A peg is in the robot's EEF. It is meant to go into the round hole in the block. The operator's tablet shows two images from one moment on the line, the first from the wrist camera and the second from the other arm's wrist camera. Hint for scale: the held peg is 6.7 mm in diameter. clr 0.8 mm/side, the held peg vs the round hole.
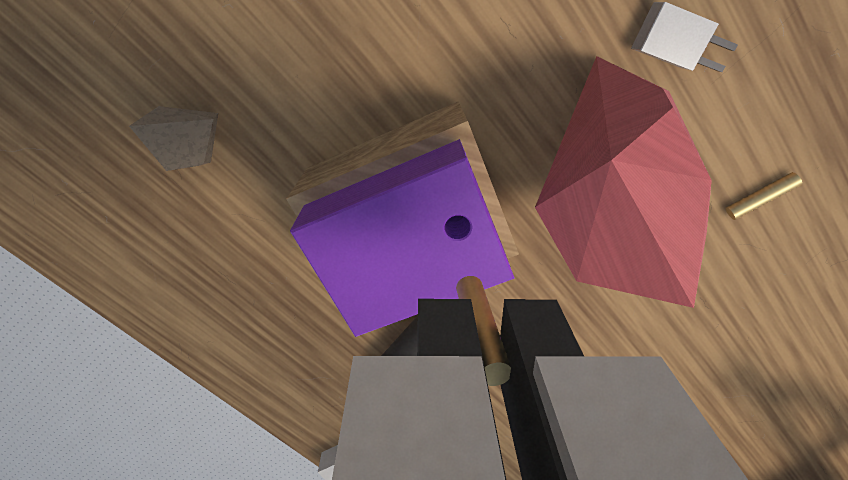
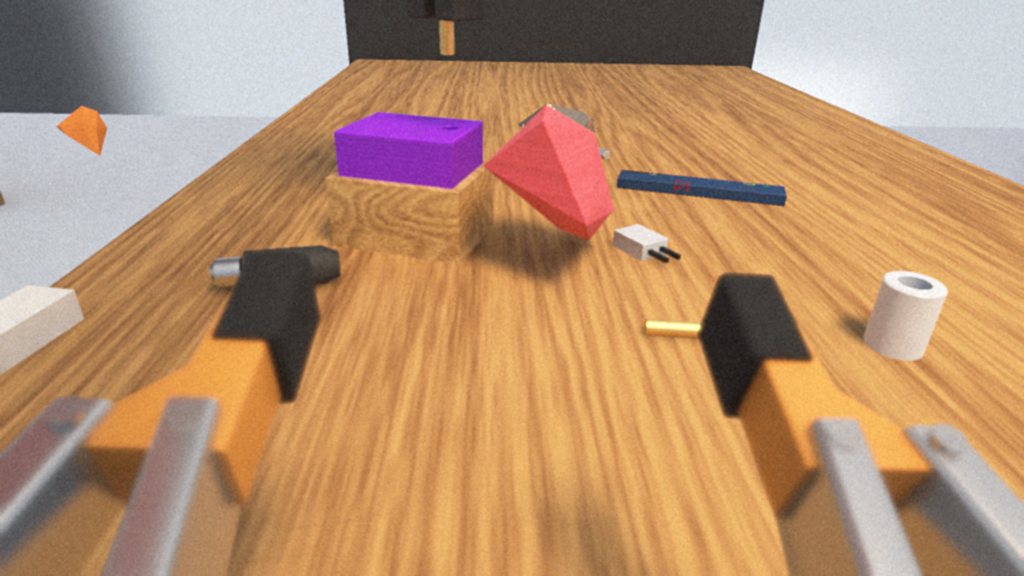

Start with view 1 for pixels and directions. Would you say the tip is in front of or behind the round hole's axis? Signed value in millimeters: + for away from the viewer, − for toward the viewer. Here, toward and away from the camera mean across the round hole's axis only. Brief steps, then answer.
View 1: tip at (469, 286), round hole at (457, 228)
View 2: tip at (447, 53), round hole at (449, 127)
Let g be the gap along the axis, d the offset away from view 1's camera, and s the offset to the right in view 1
s ≈ 0.0 mm
In view 1 it looks 15.0 mm out along the axis: 0.43 g + 0.9 d = 15.0
In view 2 it looks 33.8 mm out along the axis: 0.97 g - 0.19 d - 0.12 s = 33.8
Solving: g = 34.8 mm, d = 0.0 mm
So: 0.0
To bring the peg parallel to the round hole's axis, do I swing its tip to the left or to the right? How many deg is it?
4 degrees right
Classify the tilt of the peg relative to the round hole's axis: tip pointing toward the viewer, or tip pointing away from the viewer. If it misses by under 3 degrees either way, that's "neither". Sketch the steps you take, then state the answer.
If it were straight, the peg would be seen about 32° from end-on
It's seen about 39° from end-on
Its tail end leans 39 - 32 = 7° away from the viewer, so its tip points toward the viewer
So: toward
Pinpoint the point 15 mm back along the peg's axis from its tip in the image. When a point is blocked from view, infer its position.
(481, 326)
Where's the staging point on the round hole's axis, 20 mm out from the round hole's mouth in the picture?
(463, 258)
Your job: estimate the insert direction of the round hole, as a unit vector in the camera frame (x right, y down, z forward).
[-0.02, -0.44, 0.90]
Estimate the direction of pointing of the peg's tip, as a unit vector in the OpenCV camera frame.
[-0.10, -0.52, 0.85]
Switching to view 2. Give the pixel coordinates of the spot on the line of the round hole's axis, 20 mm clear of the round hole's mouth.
(448, 85)
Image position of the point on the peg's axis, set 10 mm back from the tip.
(446, 30)
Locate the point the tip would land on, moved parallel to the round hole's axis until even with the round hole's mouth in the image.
(449, 127)
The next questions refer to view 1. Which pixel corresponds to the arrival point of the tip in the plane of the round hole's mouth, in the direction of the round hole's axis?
(457, 228)
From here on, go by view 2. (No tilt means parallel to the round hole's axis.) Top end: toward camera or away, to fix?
away
